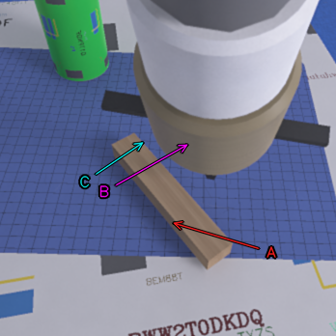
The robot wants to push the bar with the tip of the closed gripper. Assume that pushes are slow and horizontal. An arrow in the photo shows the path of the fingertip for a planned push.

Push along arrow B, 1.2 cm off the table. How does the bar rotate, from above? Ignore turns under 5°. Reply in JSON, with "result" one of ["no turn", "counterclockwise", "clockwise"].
{"result": "clockwise"}
